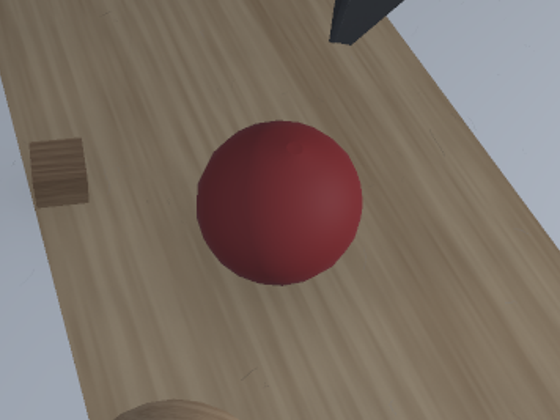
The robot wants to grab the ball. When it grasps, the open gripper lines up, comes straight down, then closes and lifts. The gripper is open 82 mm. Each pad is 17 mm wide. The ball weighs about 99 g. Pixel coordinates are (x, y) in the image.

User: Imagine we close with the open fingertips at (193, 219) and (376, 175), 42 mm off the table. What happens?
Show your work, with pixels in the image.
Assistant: Way in: clear.
The fingers overlap it by 27 mm from their tips.
Width at the pads: 66 mm
Once gripped, the pads press on it about 10° from head-on.
Weight: about 99 g
Center of mass: (277, 203), 3 mm horizontally from the middle of where it's gripped
The pads can hold that.
Answer: It's held firmly, and lifts cleanly.
